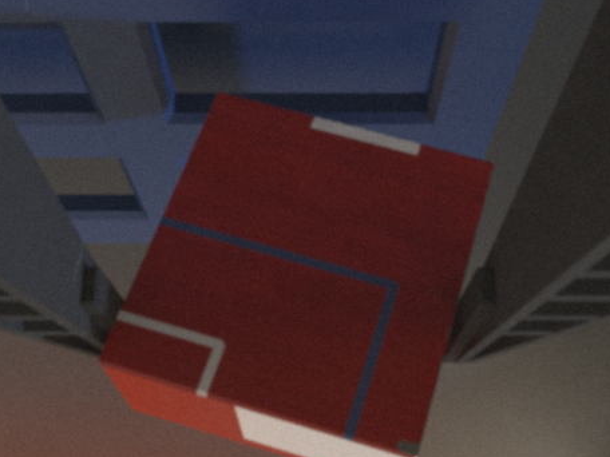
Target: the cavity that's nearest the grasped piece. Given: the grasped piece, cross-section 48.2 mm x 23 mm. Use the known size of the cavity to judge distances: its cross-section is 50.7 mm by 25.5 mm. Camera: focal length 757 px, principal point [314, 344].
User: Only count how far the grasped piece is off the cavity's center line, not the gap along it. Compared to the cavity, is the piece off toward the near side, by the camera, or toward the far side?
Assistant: Toward the far side, 4 mm.
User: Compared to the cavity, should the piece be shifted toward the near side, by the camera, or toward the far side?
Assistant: Toward the near side, 4 mm.
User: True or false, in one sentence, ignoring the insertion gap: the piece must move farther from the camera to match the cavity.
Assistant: False, it must not move farther from the camera.
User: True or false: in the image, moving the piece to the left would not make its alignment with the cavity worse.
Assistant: True
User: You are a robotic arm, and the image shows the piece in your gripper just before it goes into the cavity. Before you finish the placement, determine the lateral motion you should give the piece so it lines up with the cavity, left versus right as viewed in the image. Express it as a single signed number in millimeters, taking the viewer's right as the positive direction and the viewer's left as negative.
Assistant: -9 mm
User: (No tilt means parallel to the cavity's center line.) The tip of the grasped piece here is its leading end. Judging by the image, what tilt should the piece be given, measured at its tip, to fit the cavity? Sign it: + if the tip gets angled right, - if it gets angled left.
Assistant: -17.2°
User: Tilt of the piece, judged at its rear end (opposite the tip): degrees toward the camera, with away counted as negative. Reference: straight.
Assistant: 4.1°
